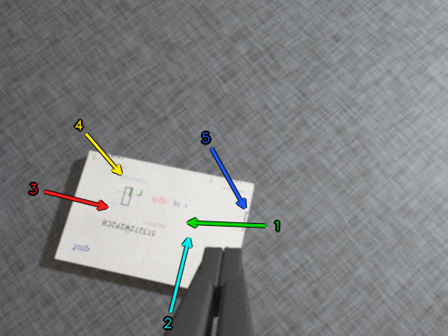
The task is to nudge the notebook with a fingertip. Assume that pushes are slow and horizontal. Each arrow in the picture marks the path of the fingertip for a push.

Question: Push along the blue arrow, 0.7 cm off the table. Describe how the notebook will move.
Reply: It slides, and turns clockwise by about 20° (seen from above).
